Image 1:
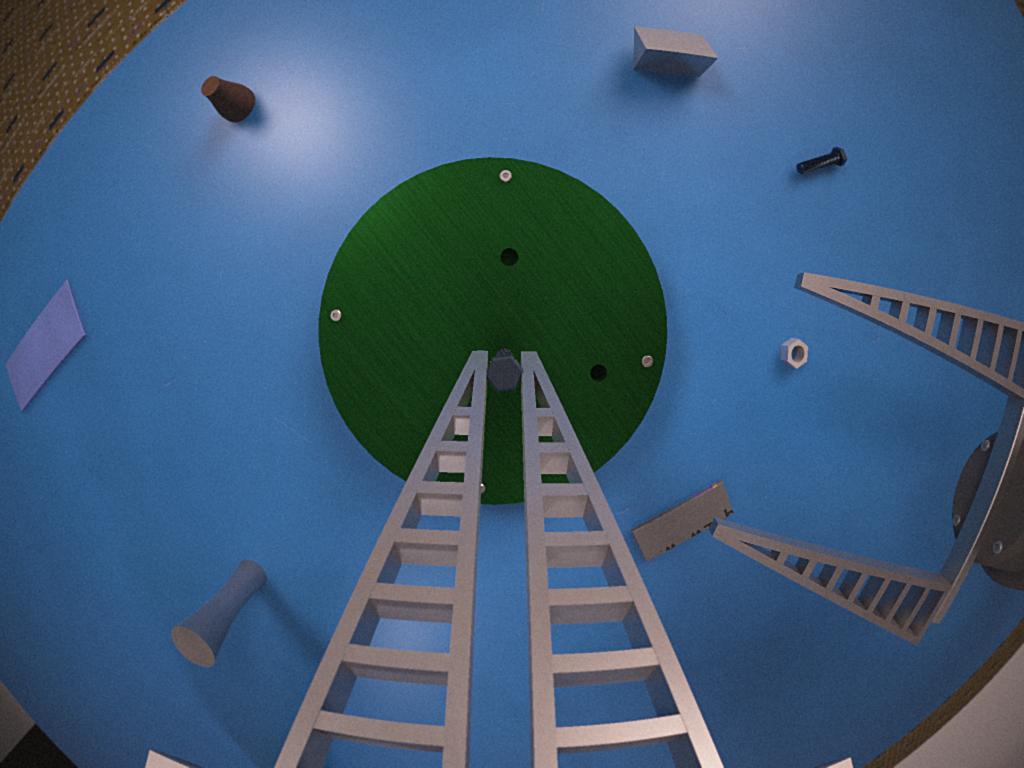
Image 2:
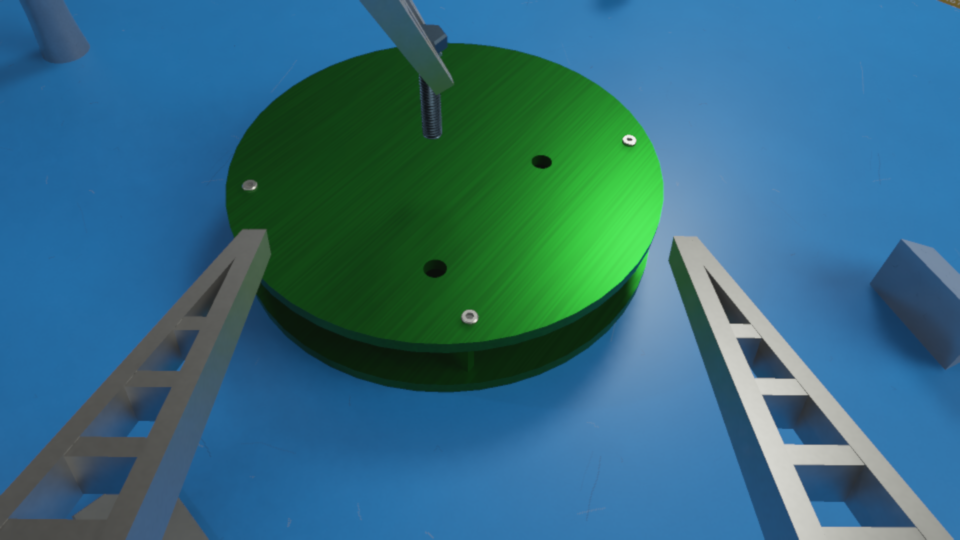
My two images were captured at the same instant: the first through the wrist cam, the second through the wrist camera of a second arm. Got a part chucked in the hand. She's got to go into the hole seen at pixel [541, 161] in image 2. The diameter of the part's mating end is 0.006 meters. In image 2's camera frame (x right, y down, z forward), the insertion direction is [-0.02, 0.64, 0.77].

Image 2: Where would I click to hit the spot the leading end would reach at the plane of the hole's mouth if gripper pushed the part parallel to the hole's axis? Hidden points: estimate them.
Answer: (434, 177)
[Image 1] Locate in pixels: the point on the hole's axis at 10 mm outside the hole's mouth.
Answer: (509, 254)
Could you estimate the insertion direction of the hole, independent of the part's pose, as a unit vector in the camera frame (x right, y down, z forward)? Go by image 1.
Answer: [-0.02, -0.17, 0.98]
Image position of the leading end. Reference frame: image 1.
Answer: (504, 356)
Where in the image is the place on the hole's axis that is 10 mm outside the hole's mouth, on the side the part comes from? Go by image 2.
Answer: (544, 138)
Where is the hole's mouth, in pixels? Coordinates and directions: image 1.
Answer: (509, 256)
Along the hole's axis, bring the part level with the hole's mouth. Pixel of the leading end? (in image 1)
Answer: (504, 350)
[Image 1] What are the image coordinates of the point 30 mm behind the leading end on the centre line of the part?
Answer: (504, 371)
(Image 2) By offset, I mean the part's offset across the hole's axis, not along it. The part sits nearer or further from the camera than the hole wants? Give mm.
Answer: Nearer, 9.3 mm.
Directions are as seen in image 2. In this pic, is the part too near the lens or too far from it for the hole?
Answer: Too near
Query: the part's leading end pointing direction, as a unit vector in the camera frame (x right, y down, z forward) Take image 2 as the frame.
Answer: [-0.01, 0.64, 0.77]
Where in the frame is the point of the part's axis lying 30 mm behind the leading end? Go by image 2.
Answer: (427, 46)
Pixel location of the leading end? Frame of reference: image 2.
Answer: (432, 133)
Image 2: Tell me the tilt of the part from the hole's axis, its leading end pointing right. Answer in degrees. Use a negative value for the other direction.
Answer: 0
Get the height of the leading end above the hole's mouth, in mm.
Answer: 18.0 mm
